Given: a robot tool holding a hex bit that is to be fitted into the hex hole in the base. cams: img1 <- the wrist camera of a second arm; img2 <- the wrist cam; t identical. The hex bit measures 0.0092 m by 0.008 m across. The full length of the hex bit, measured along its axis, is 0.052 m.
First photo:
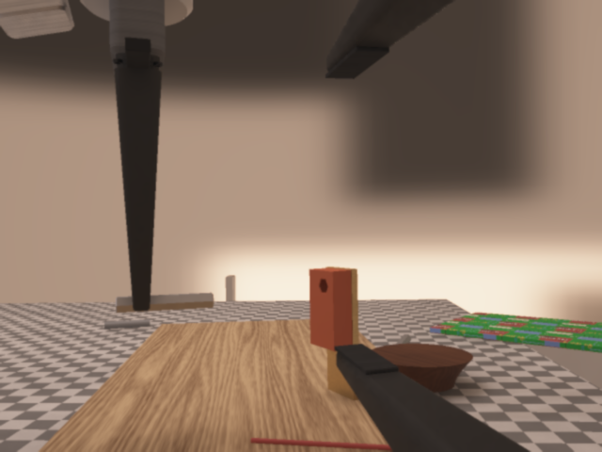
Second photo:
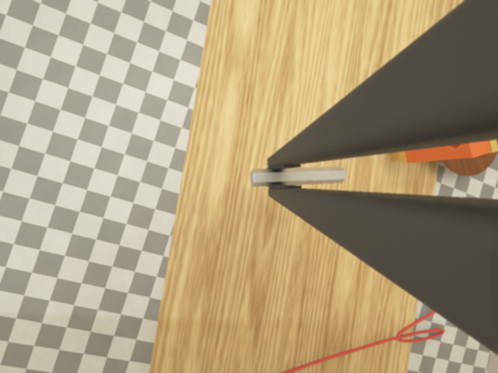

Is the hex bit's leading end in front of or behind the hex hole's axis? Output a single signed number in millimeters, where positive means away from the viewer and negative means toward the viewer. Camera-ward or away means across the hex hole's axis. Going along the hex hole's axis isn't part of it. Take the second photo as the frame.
3
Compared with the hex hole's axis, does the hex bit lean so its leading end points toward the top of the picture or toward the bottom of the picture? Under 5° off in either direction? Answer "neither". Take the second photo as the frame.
down
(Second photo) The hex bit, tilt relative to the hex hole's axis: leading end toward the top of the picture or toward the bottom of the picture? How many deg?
down, 13.8°
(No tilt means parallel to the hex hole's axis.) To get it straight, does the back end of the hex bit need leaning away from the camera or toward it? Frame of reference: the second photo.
Away from the camera
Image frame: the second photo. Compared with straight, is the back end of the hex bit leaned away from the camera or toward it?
Toward the camera
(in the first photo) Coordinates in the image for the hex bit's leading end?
(213, 300)
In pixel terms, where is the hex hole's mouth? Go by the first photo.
(323, 286)
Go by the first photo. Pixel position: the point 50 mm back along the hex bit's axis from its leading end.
(119, 304)
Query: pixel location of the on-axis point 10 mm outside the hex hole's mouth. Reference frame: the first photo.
(309, 287)
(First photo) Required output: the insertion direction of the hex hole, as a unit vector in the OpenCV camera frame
[0.86, -0.01, 0.51]
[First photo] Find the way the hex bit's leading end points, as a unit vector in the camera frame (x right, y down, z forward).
[0.96, -0.01, 0.28]
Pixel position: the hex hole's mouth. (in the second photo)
(452, 140)
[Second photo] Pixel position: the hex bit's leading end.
(342, 174)
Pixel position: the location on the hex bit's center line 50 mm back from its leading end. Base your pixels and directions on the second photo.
(254, 177)
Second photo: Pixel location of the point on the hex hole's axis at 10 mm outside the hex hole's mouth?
(439, 145)
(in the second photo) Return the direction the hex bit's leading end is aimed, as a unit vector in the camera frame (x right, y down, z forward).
[0.97, -0.04, 0.23]
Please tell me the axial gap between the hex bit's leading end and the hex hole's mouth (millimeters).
74 mm
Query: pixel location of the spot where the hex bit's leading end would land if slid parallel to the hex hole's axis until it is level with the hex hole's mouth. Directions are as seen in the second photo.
(448, 141)
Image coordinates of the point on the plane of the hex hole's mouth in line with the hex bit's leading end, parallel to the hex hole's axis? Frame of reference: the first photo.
(323, 290)
